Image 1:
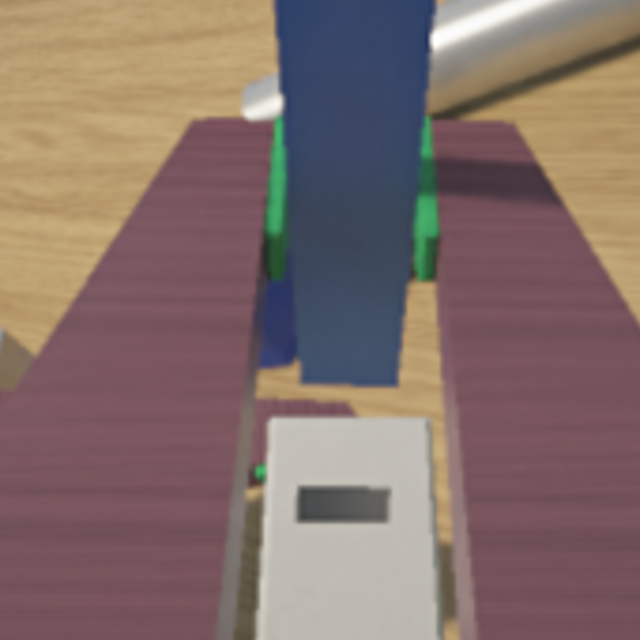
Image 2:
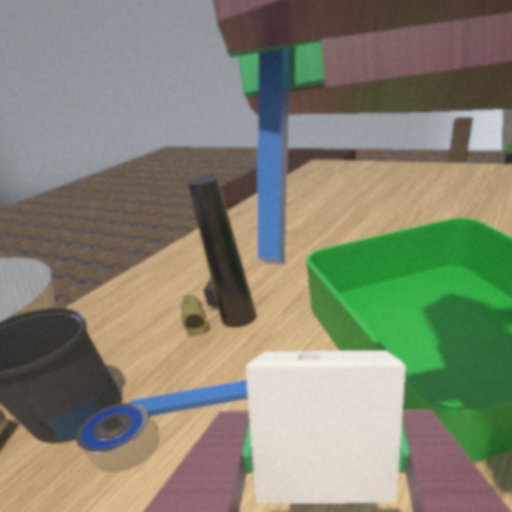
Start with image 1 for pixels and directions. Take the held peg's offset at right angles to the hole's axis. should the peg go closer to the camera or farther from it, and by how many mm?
closer to the camera, 7.1 mm
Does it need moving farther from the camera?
No.
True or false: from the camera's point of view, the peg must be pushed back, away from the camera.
False
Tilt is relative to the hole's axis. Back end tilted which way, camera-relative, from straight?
Toward the camera.
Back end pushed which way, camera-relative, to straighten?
Away from the camera.
